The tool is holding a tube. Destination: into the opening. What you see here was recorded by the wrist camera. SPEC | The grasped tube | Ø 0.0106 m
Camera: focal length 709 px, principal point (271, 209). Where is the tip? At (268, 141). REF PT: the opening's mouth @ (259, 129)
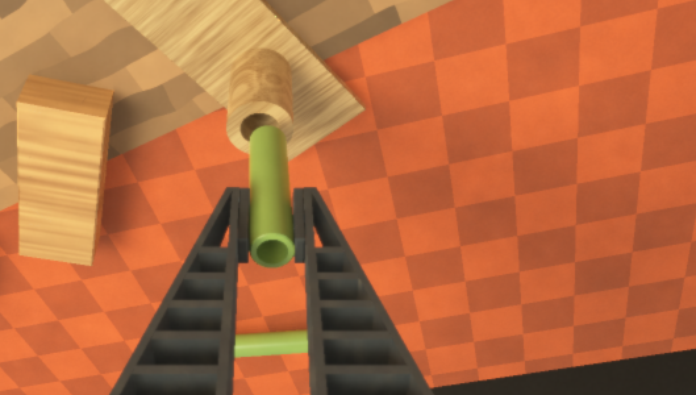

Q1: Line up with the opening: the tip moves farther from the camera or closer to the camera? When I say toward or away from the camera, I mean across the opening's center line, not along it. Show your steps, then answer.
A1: Tip at (268, 141), opening at (259, 129)
Gap along the axis ≈ 6.9 mm
Pushed straight in, it lands at (268, 127)
Its miss has a component of 2.3 px closer to the camera
Scale that way ≈ 2.74 px/mm
Offset = 2.3 / 2.74 = 0.8 mm
So: farther

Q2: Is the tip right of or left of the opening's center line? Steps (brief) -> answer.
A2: Tip at (268, 141), opening at (259, 129)
Gap along the axis ≈ 6.9 mm
Pushed straight in, it lands at (268, 127)
Its miss has a component of 8.1 px right
Scale that way ≈ 3.41 px/mm
Offset = 8.1 / 3.41 = 2.4 mm
So: right

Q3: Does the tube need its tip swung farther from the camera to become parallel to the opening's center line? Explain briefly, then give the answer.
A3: If it were straight, the tube would be seen about 38° from end-on
It's seen about 31° from end-on
Its tail end leans 38 - 31 = 7° closer to the camera, so its tip points farther from the camera
So: no

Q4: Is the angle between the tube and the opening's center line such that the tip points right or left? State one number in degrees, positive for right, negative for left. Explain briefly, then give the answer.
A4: Tip at (268, 141)
30 mm back along its center line: (270, 203)
If it were straight, that would be at (267, 214)
The difference has a component of 2.7 px right
At about 3.94 px/mm, that's 2.7 / 3.94 = 0.7 mm
Its tail end leans asin(0.7 / 30) = 1° that way, so its tip points left
So: -1
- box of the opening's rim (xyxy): [240, 112, 279, 144]
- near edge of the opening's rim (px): (260, 112)
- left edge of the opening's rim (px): (240, 128)
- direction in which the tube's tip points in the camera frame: [-0.02, -0.60, 0.80]
